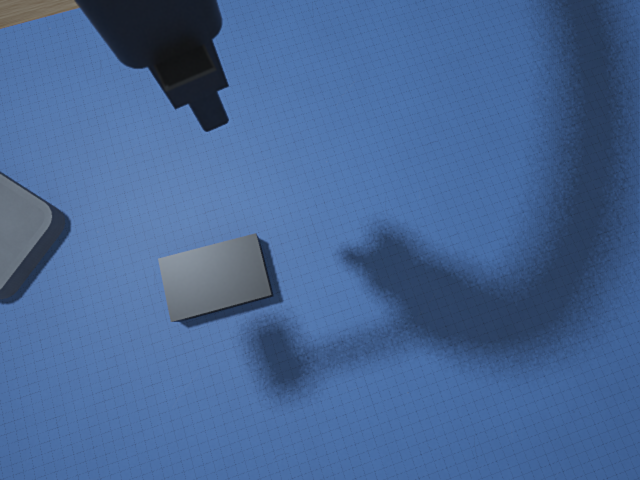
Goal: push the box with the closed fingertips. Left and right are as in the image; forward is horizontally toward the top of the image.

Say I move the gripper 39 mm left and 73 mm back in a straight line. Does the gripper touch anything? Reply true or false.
false
